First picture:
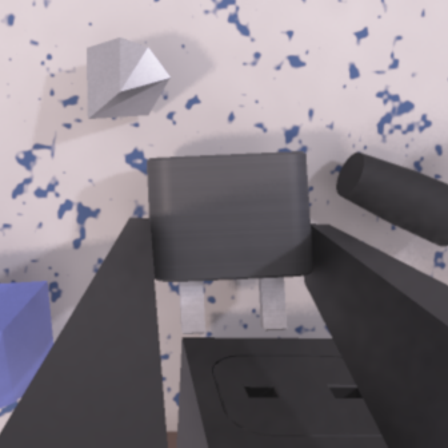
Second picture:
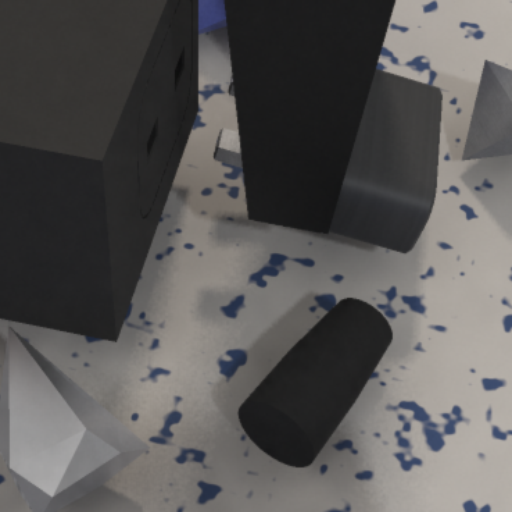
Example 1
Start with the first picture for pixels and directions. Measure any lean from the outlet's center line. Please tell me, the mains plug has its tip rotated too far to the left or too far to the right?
Too far to the right.
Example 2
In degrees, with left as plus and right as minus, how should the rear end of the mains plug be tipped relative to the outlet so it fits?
-7°
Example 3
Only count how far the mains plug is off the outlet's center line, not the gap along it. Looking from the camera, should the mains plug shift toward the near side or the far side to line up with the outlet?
Near side
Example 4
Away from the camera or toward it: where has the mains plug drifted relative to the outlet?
Away from it
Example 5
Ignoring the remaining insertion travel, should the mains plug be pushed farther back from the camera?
No.
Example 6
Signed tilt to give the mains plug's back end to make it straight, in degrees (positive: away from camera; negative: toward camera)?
-11°
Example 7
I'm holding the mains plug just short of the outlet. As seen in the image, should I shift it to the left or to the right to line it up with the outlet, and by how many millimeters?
To the right, 19.2 mm
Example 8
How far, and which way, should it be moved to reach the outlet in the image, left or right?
19.2 mm right
